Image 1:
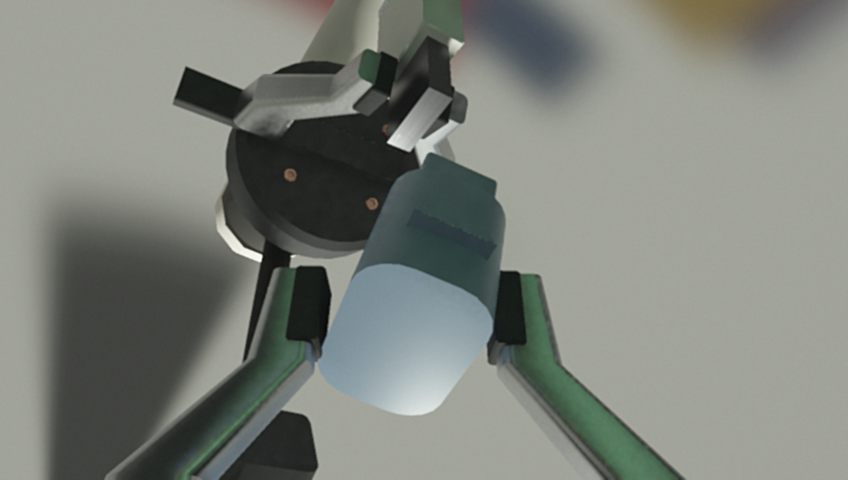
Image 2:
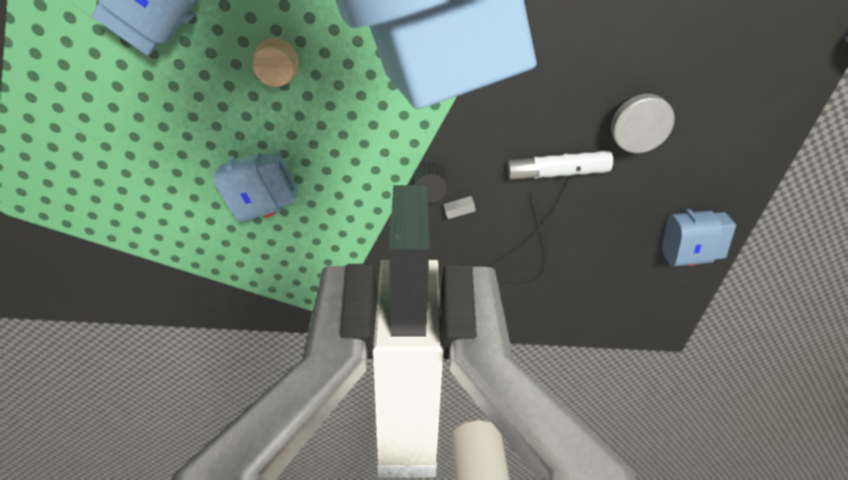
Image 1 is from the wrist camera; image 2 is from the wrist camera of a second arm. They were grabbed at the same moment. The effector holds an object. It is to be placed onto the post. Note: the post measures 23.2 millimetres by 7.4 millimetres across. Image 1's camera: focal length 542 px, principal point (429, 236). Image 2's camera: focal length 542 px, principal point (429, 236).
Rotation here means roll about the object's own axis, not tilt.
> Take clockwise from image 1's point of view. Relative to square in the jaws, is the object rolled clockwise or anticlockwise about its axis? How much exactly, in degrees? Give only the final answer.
19° clockwise

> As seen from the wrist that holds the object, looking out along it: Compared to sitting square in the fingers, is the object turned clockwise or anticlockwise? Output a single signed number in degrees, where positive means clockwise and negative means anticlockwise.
19
